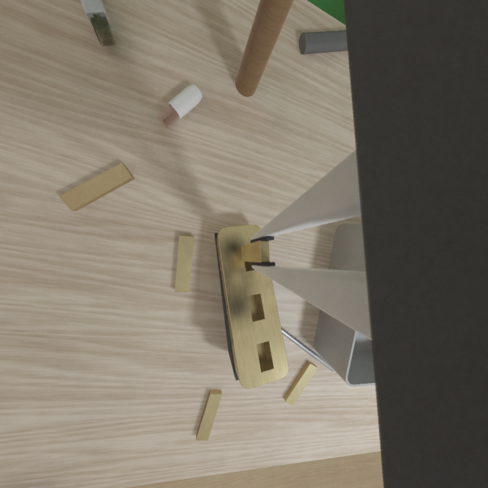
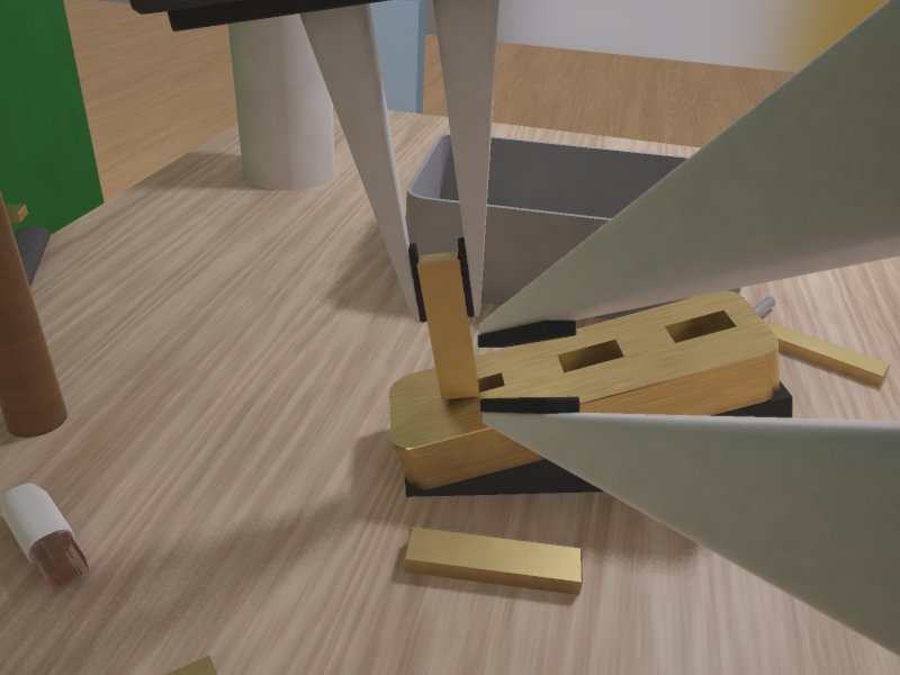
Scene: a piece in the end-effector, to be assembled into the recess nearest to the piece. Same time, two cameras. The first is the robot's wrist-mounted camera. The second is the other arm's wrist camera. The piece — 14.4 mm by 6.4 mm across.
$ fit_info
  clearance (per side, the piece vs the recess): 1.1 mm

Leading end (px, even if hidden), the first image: (244, 253)
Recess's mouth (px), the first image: (248, 262)
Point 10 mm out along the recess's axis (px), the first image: (251, 261)
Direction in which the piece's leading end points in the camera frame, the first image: [-0.23, 0.08, 0.97]
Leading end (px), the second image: (460, 393)
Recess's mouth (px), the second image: (482, 384)
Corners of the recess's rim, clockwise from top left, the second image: (460, 383), (501, 372), (505, 385), (462, 397)
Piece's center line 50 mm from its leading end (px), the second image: (441, 279)
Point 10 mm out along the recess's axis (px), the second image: (476, 364)
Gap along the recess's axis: 1.0 mm
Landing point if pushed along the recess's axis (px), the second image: (461, 395)
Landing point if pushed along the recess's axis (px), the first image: (244, 253)
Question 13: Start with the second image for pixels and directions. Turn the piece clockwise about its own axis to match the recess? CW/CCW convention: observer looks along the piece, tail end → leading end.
No
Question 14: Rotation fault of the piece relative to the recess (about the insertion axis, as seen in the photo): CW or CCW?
CW
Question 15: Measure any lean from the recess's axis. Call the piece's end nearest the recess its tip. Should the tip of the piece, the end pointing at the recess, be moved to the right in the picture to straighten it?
Yes
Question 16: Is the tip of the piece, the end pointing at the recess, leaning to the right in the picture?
No
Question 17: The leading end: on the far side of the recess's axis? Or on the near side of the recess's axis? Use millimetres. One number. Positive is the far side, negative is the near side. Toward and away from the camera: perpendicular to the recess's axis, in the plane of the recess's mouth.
-2.6
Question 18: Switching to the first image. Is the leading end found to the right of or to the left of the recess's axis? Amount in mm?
Left, 4.7 mm
